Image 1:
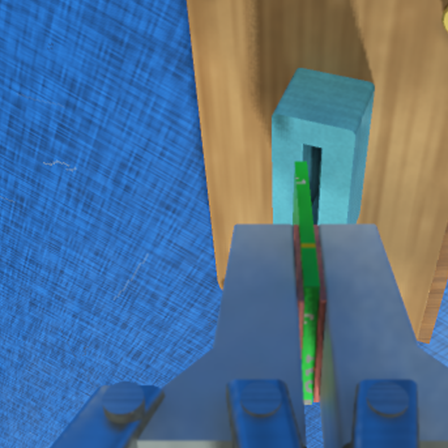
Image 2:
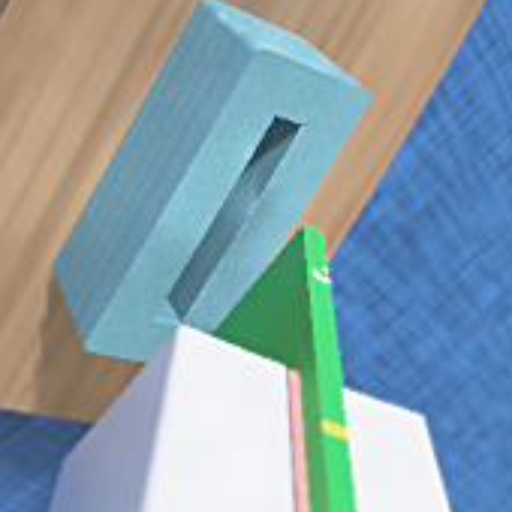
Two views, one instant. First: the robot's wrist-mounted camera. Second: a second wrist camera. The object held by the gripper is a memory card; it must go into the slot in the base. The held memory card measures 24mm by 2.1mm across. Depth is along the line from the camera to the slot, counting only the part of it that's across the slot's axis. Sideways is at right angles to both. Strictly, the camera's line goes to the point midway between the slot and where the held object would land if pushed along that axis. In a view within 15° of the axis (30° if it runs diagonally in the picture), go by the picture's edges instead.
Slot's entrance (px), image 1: (309, 194)
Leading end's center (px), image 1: (298, 217)
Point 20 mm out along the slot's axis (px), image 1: (275, 274)
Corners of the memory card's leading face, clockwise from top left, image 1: (294, 160), (306, 160), (302, 269), (290, 269)
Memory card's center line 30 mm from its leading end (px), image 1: (307, 339)
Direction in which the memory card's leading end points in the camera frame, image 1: [0.00, -0.57, 0.82]
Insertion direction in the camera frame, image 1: [0.34, -0.70, 0.63]
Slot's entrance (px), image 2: (226, 227)
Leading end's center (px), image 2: (241, 312)
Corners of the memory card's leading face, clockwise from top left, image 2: (302, 222), (322, 231), (188, 387), (169, 379)
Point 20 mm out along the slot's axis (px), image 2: (321, 353)
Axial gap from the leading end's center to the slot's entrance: 9 mm
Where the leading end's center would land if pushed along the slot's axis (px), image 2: (203, 255)
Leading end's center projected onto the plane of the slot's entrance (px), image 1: (314, 181)
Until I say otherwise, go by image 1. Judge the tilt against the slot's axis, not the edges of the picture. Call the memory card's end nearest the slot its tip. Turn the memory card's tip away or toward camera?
toward
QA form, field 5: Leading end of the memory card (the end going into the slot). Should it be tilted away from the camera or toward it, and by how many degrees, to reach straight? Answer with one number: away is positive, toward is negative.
-18.2°
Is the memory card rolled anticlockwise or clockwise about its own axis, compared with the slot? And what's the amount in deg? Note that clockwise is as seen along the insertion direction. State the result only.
Anticlockwise, 0.9°
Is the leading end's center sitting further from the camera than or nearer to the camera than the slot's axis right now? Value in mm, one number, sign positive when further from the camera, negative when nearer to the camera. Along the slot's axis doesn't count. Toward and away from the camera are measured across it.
-4
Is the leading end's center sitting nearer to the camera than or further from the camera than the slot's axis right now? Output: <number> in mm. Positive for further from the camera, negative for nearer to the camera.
-4
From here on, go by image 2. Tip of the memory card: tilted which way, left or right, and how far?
21.8° to the right
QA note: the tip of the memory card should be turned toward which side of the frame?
Left
